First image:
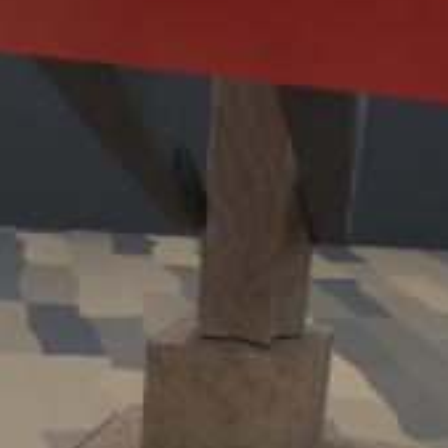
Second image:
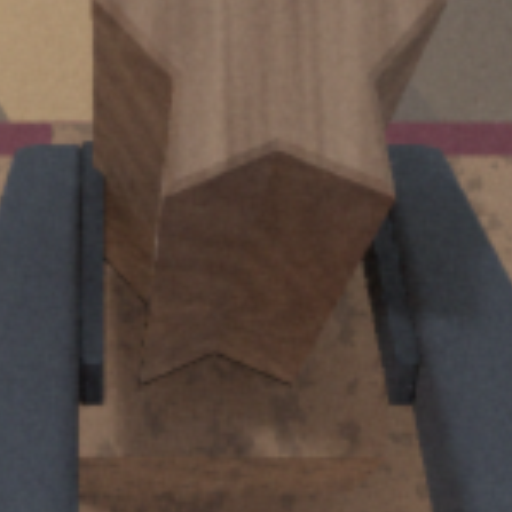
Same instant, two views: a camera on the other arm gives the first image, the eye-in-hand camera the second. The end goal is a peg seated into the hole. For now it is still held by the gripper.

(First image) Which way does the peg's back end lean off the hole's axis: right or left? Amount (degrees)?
0°
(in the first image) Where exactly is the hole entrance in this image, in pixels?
(245, 333)
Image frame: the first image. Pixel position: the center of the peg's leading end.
(245, 332)
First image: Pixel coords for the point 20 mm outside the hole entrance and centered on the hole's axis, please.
(252, 254)
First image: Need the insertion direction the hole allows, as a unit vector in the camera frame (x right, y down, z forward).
[-0.10, 0.93, 0.35]
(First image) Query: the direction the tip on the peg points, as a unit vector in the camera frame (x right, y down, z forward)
[-0.10, 0.93, 0.35]
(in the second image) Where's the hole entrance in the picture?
(213, 284)
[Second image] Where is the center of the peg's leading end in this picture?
(212, 284)
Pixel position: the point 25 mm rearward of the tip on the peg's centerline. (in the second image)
(228, 224)
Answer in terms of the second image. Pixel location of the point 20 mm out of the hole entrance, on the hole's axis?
(224, 239)
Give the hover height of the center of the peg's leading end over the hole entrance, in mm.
0.2
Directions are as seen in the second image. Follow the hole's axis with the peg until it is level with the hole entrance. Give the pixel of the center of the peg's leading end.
(212, 284)
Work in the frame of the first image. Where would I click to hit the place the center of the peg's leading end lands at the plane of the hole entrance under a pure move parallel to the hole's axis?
(245, 333)
